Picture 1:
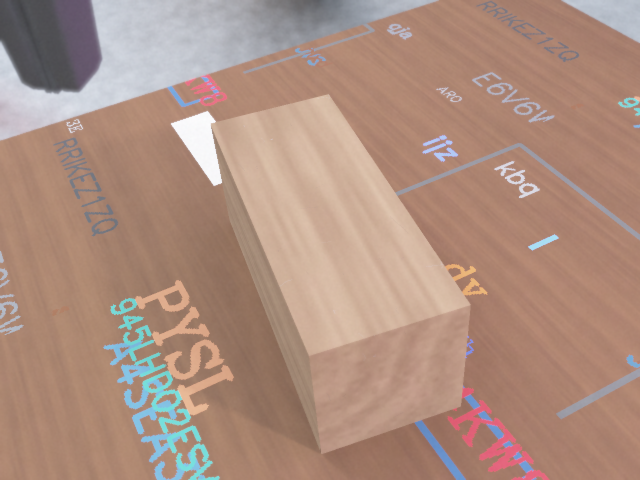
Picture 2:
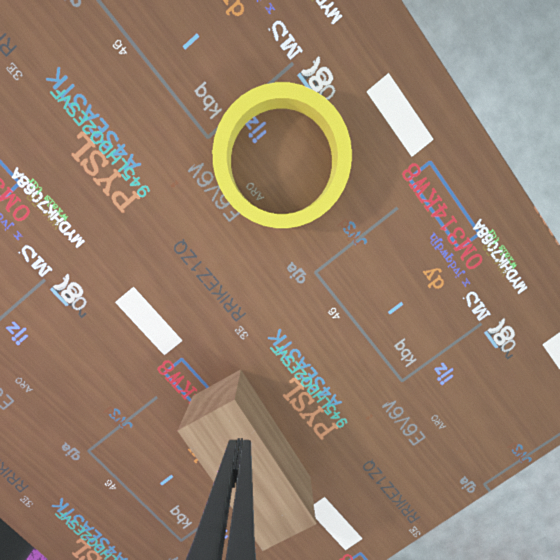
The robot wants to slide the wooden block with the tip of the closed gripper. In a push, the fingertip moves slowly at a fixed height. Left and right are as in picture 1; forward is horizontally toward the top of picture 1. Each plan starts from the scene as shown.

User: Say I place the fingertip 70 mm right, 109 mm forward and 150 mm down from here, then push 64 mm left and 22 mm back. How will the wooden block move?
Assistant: It slides, and turns clockwise by about 40° (seen from above).

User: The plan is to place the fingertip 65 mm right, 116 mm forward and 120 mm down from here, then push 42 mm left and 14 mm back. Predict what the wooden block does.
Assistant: It slides along with almost no turn.

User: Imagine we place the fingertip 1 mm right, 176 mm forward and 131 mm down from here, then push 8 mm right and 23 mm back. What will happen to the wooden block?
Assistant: It slides along with almost no turn.

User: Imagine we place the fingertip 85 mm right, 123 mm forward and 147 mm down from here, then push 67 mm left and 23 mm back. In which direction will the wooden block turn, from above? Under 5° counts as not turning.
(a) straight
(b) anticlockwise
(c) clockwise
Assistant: a

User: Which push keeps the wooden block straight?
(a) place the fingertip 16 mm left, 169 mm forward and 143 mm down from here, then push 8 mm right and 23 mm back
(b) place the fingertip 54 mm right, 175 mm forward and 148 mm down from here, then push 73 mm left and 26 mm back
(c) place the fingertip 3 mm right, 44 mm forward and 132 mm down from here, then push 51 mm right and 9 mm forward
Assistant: (a)

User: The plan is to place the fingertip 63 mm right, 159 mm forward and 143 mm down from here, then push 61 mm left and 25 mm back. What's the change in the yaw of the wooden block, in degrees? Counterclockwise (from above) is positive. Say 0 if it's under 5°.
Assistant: 32

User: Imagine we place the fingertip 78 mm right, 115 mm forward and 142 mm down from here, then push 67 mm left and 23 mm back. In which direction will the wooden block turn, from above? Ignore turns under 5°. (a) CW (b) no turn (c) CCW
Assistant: a

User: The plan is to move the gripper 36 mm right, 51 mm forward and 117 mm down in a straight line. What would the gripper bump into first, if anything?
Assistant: The wooden block

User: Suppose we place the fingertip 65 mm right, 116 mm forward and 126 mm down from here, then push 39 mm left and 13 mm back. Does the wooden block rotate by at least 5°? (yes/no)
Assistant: no
